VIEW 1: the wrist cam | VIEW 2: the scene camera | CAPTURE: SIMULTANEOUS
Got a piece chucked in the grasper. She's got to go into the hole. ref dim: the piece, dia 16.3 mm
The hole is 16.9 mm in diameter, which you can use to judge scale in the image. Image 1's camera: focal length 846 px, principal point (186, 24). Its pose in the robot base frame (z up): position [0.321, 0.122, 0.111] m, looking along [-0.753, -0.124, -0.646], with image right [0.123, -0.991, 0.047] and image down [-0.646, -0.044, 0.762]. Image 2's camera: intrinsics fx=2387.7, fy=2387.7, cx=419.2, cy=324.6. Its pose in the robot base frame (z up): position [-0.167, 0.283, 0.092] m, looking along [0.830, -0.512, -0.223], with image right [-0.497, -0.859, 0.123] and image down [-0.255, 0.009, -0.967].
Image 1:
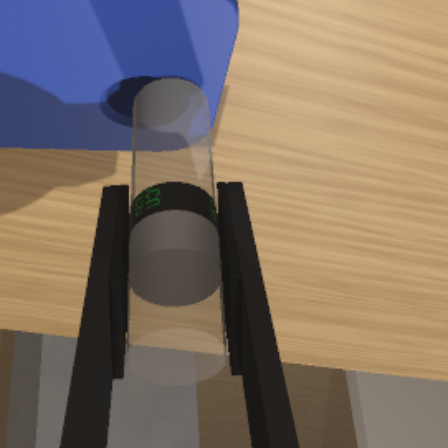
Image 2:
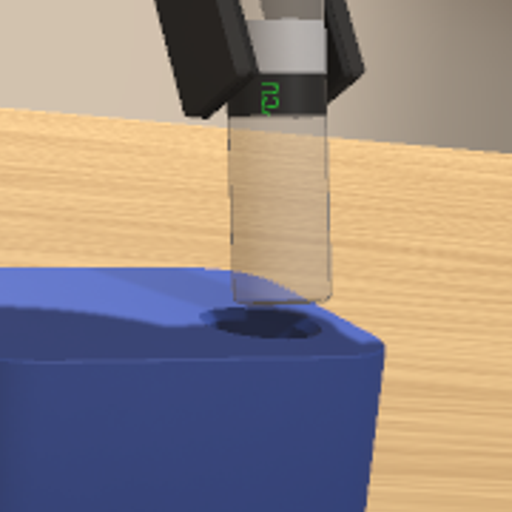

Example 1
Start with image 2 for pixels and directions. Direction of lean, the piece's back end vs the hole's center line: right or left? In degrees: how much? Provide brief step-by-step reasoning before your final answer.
Tip at (282, 302)
30 mm back along its center line: (277, 119)
If it were straight, that would be at (303, 122)
The difference has a component of 26.1 px left
At about 6.17 px/mm, that's 26.1 / 6.17 = 4.2 mm
Its back end leans asin(4.2 / 30) = 8° that way, so its tip points right
So: left, 8°

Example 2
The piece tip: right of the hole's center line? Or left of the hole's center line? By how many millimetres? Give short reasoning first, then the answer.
Tip at (282, 302), hole at (260, 323)
Gap along the axis ≈ 2.4 mm
Pushed straight in, it lands at (280, 317)
Its miss has a component of 19.4 px right
Scale that way ≈ 6.14 px/mm
Offset = 19.4 / 6.14 = 3.2 mm
So: right, 3.2 mm

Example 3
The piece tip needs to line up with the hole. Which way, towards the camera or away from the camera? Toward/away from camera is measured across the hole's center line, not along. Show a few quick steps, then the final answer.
Image 2: tip at (282, 302), hole at (260, 323)
Image 1: tip at (170, 103), hole at (144, 103)
Let g be the gap along the axis, d the offset away from image 2's camera, and s the offset to the right in image 2
s ≈ 3.2 mm
In image 2 it looks 3.7 mm out along the axis: 0.97 g + 0.23 d = 3.7
In image 1 it looks 0.2 mm out along the axis: 0.82 g - 0.48 d + 0.32 s = 0.2
Solving: g = 2.4 mm, d = 5.9 mm
So: towards

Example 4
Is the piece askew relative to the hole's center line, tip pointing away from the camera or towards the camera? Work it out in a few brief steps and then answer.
If it were straight, the piece would be seen about 77° from end-on
It's seen about 87° from end-on
Its back end leans 87 - 77 = 10° away from the camera, so its tip points towards the camera
So: towards
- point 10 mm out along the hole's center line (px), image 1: (144, 141)
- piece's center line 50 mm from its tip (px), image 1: (175, 299)
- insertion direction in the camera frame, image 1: [-0.05, -0.76, 0.65]
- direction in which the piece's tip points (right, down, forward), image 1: [-0.03, -0.60, 0.80]
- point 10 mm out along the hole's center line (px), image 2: (267, 263)
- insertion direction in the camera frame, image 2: [-0.12, 0.97, 0.22]
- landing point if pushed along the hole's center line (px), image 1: (170, 94)

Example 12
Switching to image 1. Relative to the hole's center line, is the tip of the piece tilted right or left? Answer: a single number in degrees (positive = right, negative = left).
1

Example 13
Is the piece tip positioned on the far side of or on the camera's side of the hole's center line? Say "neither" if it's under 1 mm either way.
camera's side

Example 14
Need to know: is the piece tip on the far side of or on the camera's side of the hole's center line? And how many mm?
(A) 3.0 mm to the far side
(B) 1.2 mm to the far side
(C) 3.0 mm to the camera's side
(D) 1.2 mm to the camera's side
C
